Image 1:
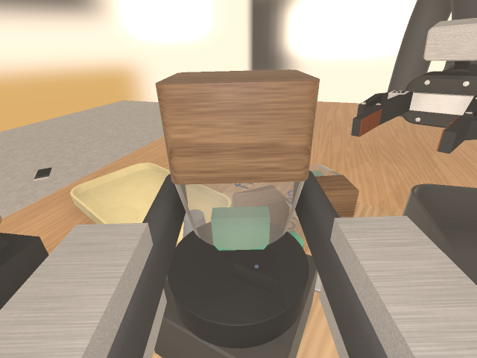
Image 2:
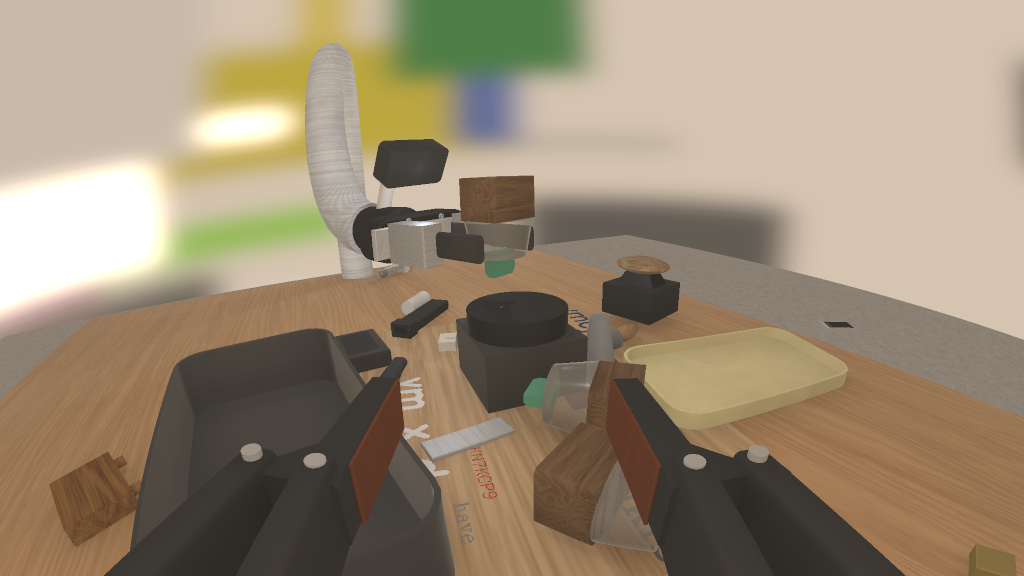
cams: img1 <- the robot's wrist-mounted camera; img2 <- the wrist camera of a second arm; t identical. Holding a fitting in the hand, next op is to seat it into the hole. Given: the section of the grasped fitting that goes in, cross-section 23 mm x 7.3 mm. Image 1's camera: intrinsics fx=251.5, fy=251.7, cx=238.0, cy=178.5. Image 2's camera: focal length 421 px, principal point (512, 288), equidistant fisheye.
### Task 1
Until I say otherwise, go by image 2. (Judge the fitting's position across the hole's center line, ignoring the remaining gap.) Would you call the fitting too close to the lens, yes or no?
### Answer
No
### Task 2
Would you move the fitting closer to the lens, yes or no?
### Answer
Yes
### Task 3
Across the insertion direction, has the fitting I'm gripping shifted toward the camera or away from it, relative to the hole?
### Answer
It has shifted away from the camera.
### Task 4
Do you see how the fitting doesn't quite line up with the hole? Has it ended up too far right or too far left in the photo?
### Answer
It's ended up too far right.
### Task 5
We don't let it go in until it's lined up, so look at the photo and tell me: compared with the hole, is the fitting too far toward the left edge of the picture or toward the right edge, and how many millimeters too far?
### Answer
Toward the right edge, 2.3 mm
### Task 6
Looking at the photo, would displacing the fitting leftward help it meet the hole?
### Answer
Yes
